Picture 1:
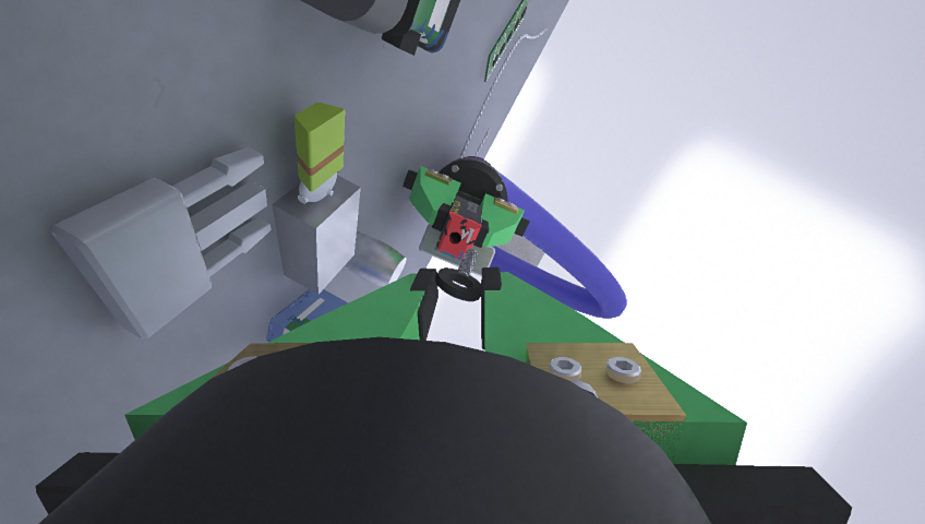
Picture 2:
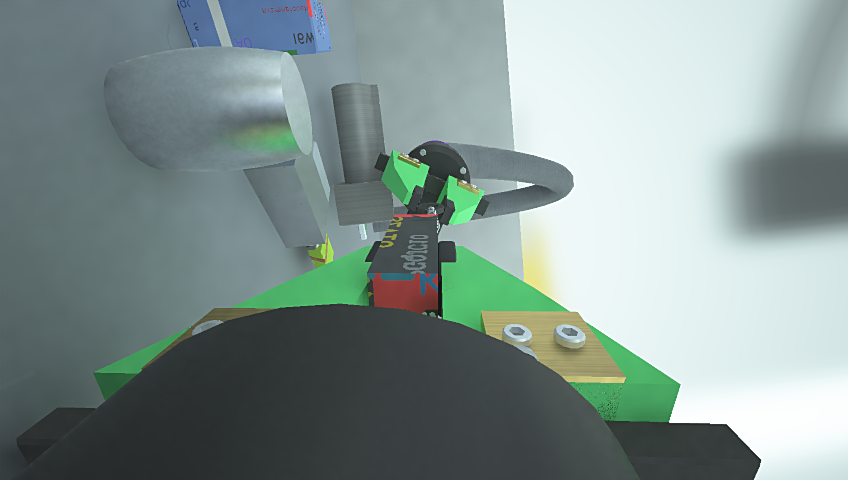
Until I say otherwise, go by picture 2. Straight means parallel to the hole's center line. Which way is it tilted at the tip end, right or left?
right
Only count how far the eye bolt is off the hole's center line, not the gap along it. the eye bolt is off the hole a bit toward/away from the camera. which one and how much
away, 2 mm
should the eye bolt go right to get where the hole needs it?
no
